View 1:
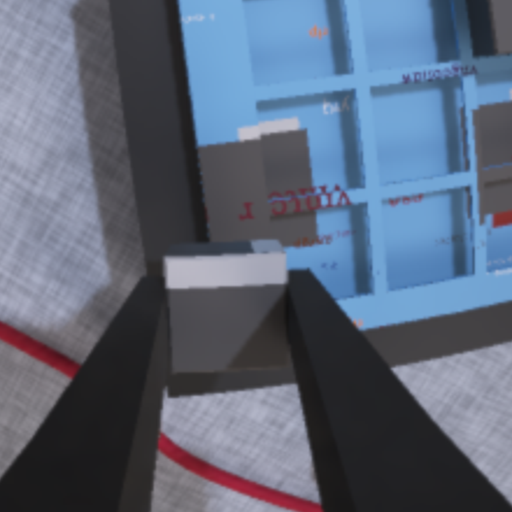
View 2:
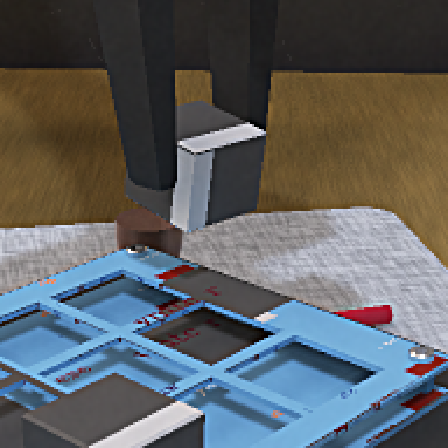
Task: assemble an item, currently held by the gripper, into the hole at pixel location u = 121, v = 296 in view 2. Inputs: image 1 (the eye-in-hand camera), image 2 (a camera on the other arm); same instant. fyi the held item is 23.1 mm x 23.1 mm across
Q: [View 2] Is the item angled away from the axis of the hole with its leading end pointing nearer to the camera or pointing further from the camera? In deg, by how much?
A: 6 deg further
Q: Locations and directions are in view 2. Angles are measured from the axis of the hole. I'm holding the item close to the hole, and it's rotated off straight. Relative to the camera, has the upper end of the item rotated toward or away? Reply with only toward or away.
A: toward
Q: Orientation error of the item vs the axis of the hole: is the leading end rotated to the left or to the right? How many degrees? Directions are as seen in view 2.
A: 5 deg left
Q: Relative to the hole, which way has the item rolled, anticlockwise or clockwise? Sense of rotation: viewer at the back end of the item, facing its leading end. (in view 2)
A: clockwise
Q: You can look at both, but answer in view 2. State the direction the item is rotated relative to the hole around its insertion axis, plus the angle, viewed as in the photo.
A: clockwise, 5°
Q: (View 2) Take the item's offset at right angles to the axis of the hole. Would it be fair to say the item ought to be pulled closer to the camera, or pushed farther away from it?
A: pulled
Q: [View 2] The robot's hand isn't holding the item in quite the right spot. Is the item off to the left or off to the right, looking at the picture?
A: It's off to the right.
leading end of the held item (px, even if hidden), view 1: (226, 292)
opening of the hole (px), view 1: (323, 256)
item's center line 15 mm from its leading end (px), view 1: (227, 308)
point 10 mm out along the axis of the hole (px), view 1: (330, 268)
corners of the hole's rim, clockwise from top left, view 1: (269, 215), (367, 201), (374, 293), (279, 308)
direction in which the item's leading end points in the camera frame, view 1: [0.02, 0.07, 1.00]
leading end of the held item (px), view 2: (190, 204)
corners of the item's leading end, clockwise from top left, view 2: (127, 197), (193, 178), (252, 211), (187, 233)
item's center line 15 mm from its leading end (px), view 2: (196, 146)
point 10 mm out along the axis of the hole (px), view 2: (120, 257)
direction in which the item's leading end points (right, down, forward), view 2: [-0.10, 0.79, 0.60]
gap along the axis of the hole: 16.6 mm
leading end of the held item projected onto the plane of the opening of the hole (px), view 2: (190, 268)
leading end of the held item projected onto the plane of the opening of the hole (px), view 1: (225, 269)
